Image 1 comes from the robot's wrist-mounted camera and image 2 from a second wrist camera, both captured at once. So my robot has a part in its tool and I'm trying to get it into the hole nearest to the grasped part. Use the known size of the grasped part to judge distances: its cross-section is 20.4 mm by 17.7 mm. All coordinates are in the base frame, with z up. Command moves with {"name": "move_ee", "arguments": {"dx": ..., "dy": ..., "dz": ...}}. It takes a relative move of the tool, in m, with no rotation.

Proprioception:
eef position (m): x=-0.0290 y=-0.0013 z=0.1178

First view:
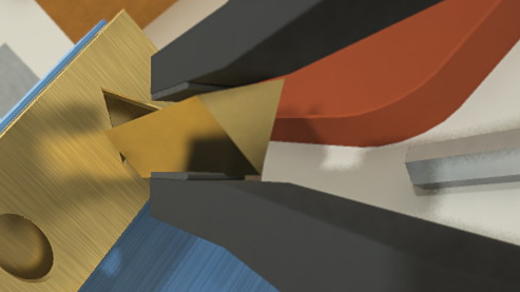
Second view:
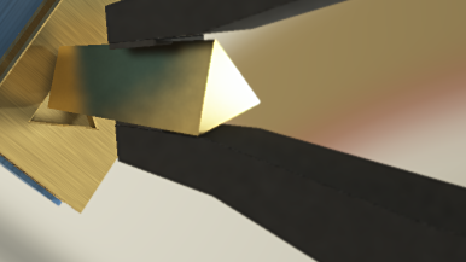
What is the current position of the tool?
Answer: x=-0.0290 y=-0.0013 z=0.1178
